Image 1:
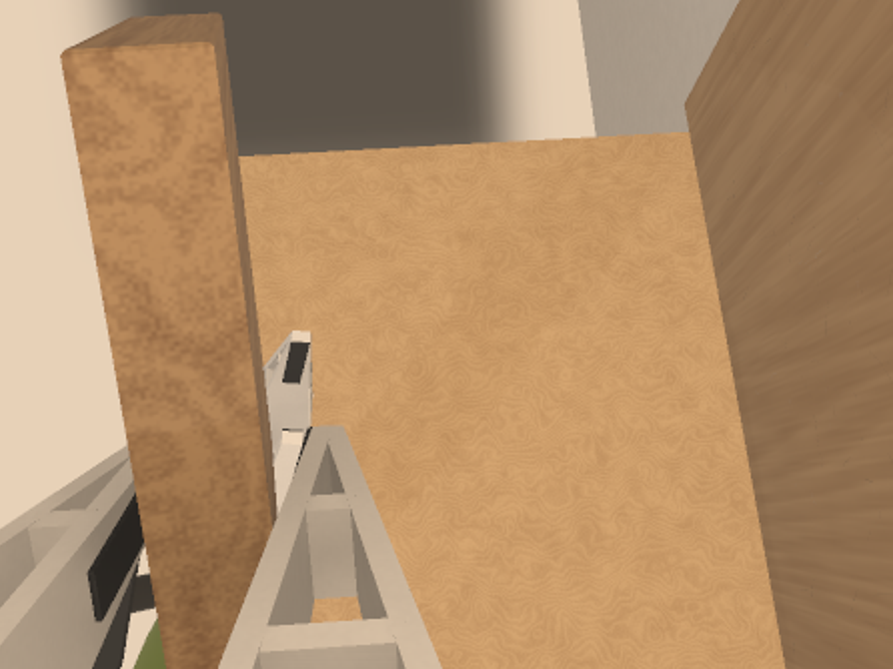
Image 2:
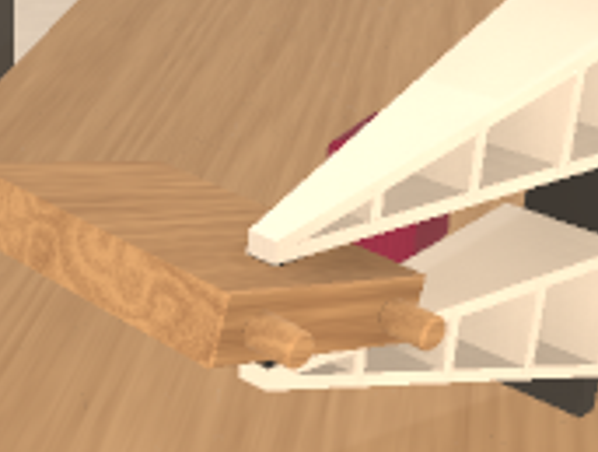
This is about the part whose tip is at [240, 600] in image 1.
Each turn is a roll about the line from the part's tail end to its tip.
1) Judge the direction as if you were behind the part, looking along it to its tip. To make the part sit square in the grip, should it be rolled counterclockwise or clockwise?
Clockwise

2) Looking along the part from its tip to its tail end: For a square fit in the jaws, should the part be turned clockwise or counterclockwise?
Counterclockwise

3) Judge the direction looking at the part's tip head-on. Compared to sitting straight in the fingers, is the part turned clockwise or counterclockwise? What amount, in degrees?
Clockwise, 13 deg

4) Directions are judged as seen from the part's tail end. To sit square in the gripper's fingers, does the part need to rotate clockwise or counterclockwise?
Clockwise
